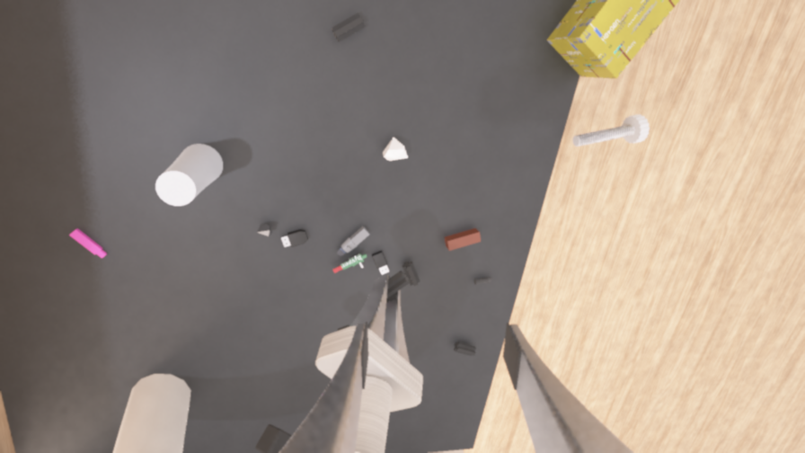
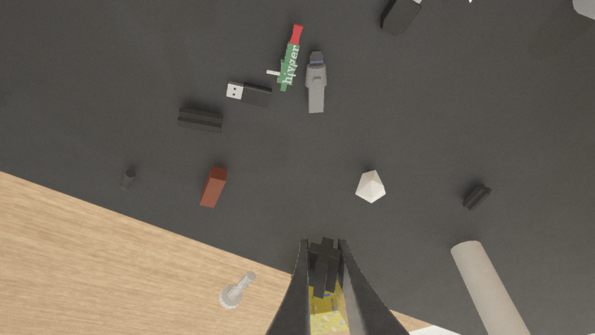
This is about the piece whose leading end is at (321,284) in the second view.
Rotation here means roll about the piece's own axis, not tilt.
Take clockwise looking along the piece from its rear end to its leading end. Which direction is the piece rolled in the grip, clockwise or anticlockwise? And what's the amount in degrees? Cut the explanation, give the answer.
clockwise, 17 degrees

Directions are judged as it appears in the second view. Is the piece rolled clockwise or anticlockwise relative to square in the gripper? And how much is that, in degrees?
clockwise, 17 degrees
